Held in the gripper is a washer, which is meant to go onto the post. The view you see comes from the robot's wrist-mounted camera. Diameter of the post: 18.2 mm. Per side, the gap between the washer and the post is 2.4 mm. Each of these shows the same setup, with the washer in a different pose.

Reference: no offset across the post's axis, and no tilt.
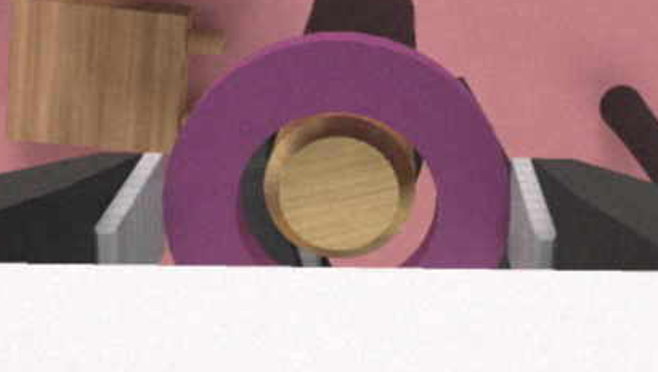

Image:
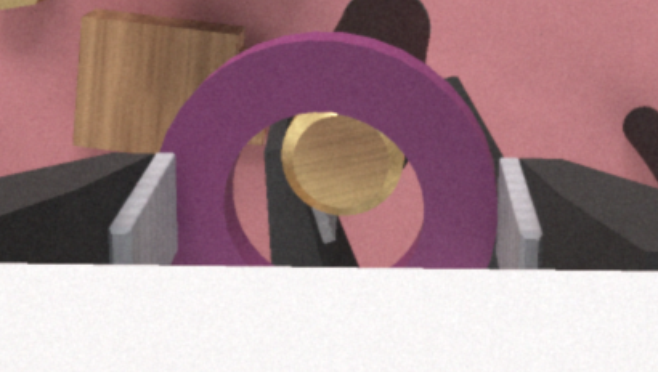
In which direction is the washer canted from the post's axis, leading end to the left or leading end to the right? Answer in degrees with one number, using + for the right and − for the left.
1
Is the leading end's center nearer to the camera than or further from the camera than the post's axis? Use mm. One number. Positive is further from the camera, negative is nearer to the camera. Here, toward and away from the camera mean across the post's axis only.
-6
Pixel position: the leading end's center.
(329,194)
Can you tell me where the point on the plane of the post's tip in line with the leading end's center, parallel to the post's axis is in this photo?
(353,122)
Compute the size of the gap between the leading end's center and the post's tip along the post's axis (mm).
30

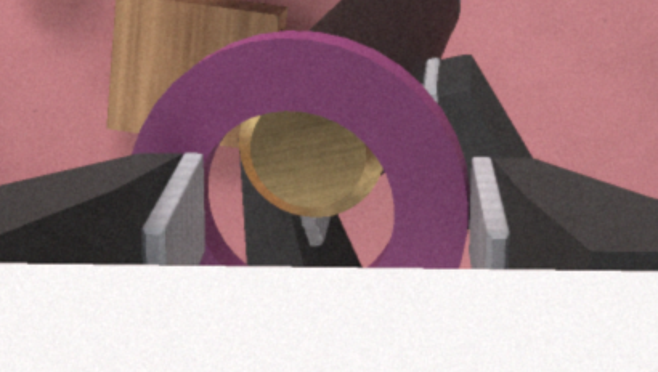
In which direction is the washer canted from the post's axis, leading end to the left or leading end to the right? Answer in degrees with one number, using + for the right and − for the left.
0
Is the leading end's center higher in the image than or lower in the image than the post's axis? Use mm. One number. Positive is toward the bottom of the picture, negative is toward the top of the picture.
4
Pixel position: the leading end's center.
(302,194)
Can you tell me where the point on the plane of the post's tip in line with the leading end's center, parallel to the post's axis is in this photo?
(308,186)
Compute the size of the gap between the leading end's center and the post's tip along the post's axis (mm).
3
